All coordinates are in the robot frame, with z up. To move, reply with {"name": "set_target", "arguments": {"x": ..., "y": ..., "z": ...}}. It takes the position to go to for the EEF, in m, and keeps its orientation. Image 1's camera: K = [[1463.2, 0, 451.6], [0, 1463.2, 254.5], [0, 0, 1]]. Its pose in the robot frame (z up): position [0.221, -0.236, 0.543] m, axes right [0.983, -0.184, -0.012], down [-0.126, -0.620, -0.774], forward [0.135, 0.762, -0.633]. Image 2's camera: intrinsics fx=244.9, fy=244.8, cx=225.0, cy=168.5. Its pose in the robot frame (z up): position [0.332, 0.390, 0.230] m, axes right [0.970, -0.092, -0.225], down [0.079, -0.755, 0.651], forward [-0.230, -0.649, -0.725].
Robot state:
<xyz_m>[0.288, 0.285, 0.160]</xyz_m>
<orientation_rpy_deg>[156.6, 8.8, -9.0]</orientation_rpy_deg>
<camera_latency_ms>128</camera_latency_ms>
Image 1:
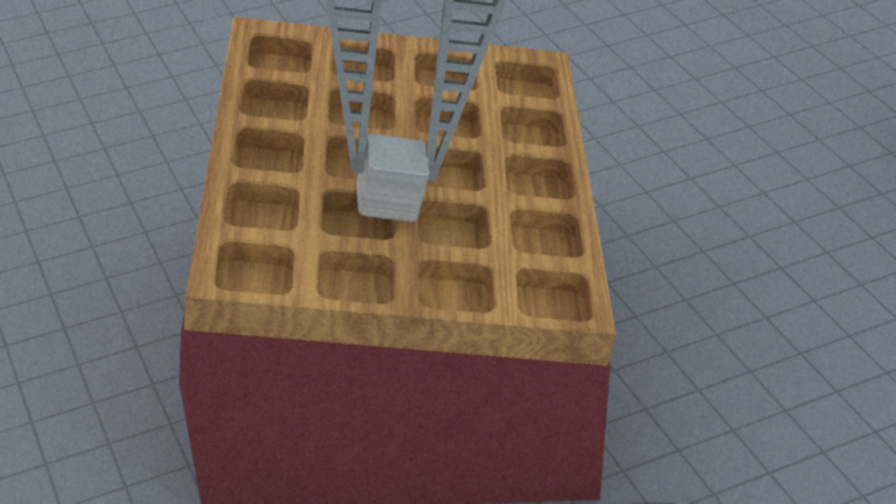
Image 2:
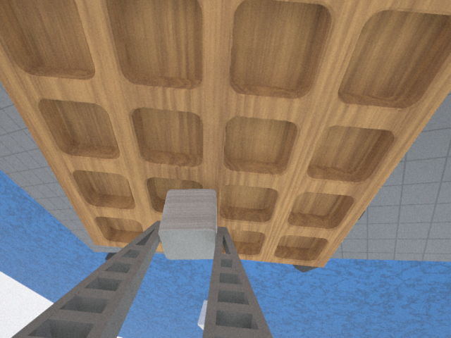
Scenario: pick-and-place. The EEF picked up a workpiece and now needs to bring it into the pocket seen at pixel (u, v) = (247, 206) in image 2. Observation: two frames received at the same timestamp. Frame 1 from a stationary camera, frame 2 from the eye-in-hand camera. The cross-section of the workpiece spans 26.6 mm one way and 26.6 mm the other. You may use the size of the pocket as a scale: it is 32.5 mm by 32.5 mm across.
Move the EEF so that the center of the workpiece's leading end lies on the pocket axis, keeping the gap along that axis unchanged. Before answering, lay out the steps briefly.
Now at [0.288, 0.285, 0.160]
Move by [0.030, -0.008, -0.005]
x: 0.288 + 0.030 = 0.318
y: 0.285 - 0.008 = 0.277
z: 0.160 - 0.005 = 0.155
So: {"name": "set_target", "arguments": {"x": 0.318, "y": 0.277, "z": 0.155}}

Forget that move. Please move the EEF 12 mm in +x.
{"name": "set_target", "arguments": {"x": 0.300, "y": 0.285, "z": 0.160}}

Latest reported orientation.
[156.6, 8.8, -9.0]
